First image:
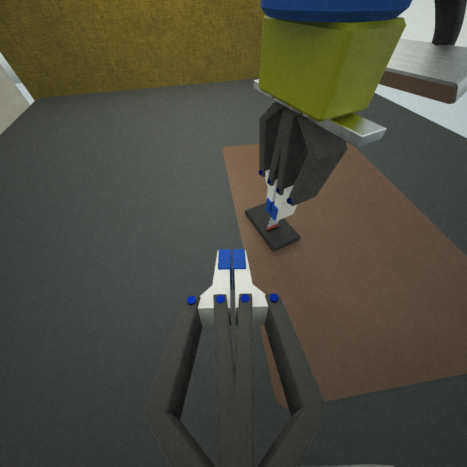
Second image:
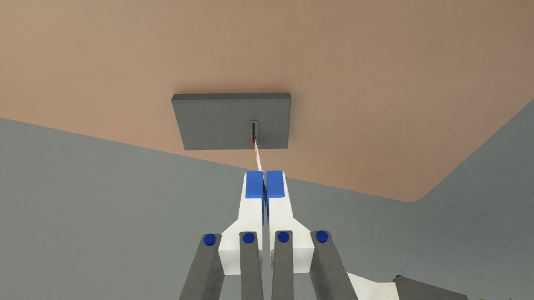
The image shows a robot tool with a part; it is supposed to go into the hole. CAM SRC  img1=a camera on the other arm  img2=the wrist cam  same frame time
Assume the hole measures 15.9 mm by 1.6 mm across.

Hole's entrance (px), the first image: (274, 229)
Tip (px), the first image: (270, 230)
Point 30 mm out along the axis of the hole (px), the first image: (278, 212)
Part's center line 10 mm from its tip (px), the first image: (272, 225)
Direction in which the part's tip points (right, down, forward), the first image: [-0.05, 0.52, 0.85]
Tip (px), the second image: (255, 144)
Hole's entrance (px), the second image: (253, 133)
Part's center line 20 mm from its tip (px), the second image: (259, 165)
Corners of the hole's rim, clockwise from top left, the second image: (252, 123), (254, 123), (255, 143), (253, 143)
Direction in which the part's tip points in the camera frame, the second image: [-0.16, -0.65, 0.75]
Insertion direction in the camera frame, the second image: [-0.02, -0.66, 0.75]
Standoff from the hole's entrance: 2.7 mm
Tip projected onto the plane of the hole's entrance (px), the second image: (255, 141)
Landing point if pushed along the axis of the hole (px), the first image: (270, 231)
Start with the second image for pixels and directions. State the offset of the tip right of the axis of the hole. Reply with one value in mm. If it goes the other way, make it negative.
0.9
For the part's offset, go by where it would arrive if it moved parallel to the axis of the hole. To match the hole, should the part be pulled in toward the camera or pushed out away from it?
Pulled in
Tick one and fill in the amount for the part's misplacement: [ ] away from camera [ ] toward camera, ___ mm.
Away from camera, 6.2 mm
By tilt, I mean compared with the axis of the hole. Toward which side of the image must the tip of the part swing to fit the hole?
Right
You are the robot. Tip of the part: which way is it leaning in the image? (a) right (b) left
b
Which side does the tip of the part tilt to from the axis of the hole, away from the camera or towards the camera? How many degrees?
1 degree away
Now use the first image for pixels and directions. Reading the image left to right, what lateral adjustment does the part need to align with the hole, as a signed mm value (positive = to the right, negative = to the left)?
+4.1 mm
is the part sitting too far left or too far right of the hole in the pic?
too far left
